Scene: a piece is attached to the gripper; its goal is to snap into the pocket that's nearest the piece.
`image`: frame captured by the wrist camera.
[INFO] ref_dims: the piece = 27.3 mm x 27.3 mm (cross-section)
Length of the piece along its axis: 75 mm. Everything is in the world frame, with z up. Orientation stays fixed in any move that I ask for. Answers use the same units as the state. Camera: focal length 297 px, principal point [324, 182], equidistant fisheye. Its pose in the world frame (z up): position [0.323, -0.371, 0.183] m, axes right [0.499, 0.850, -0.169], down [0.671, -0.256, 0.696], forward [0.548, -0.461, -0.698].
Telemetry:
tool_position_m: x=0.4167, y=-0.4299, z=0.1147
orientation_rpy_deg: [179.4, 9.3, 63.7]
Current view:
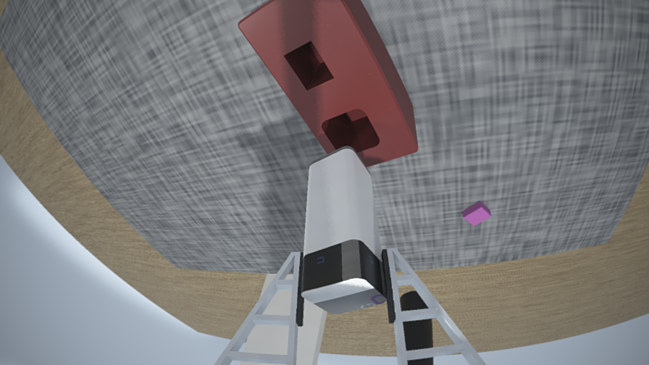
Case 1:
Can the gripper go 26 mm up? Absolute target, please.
x=0.4167, y=-0.4299, z=0.1407
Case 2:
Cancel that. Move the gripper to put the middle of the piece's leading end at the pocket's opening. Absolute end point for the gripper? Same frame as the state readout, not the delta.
x=0.4107, y=-0.4230, z=0.0908
